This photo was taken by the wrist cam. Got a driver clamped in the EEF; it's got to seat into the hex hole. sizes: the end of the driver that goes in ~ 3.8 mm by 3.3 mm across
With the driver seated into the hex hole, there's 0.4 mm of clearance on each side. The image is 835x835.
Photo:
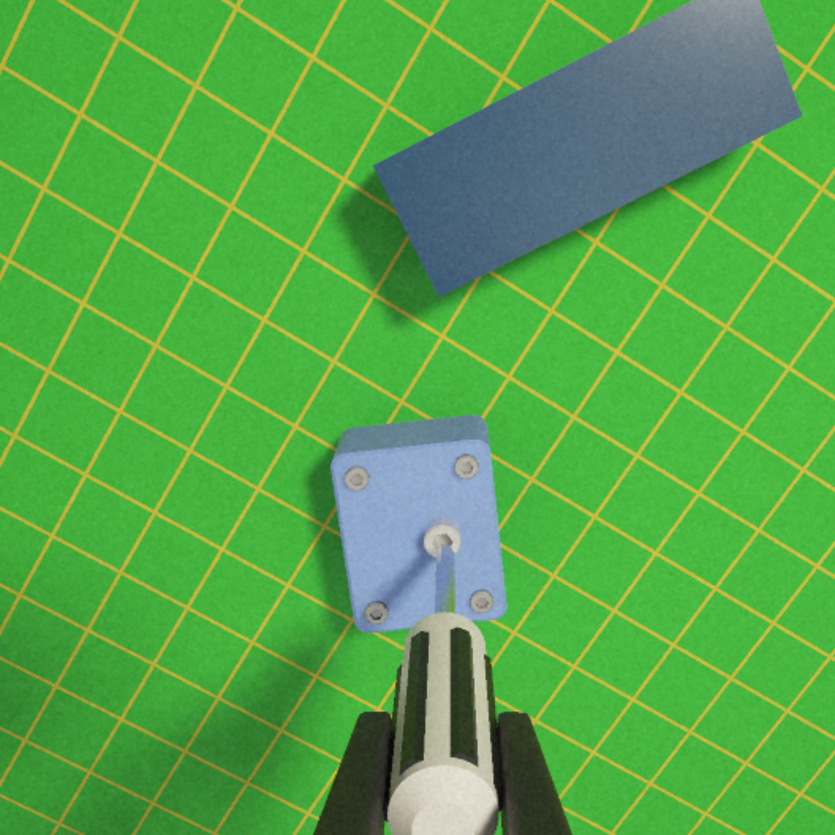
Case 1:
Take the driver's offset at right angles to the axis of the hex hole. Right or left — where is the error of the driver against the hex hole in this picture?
Right
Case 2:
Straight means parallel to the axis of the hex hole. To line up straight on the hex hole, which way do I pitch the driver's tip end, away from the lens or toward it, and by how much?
Toward the lens, 3°
